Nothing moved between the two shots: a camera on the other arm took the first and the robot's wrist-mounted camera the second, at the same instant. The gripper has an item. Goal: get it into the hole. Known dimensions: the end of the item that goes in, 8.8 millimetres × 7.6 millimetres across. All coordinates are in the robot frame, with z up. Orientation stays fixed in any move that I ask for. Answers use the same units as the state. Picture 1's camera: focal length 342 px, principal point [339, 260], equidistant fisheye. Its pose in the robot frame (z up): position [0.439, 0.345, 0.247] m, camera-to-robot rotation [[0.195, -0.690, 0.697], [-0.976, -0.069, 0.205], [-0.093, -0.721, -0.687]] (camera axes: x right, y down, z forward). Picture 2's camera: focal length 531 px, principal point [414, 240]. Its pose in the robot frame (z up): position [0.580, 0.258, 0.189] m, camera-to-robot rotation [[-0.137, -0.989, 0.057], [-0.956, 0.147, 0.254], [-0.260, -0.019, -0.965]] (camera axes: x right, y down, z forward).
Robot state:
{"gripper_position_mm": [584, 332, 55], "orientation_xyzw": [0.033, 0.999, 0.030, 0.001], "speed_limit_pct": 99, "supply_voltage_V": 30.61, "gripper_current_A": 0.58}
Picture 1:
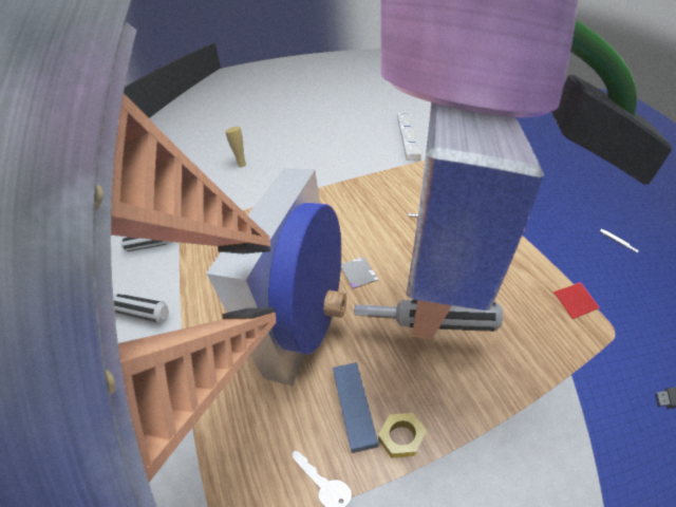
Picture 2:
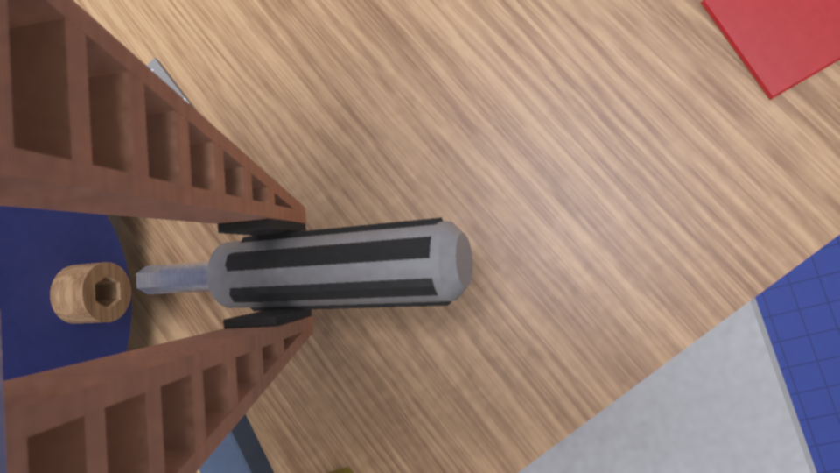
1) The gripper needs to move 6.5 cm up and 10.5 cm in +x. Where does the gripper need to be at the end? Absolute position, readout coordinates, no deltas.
[689, 332, 120]
